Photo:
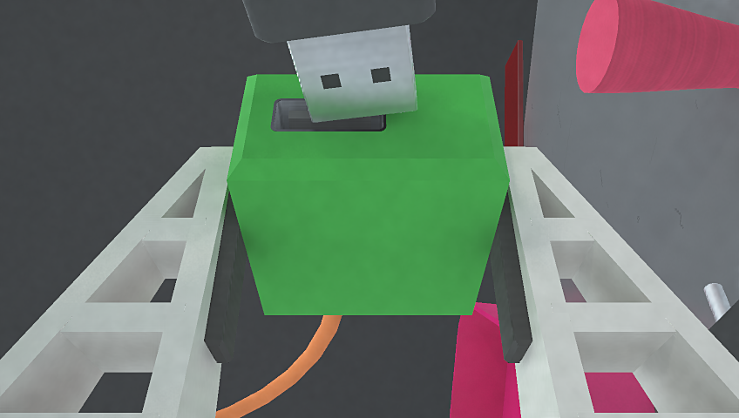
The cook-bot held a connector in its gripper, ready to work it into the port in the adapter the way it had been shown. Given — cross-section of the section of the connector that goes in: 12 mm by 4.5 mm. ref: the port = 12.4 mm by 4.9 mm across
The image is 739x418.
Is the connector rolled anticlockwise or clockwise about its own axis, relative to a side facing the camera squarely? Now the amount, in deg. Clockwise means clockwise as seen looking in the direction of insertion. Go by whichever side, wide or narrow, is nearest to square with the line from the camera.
8 deg clockwise

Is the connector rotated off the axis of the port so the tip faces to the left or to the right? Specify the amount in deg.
9 deg right

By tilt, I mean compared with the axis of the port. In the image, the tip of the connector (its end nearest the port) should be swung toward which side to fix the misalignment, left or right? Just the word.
left
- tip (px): (364, 104)
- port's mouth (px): (329, 114)
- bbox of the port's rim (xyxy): [273, 100, 383, 129]
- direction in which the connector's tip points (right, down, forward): [0.15, 0.62, 0.77]
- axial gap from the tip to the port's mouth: 1 mm
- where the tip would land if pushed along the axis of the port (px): (364, 111)
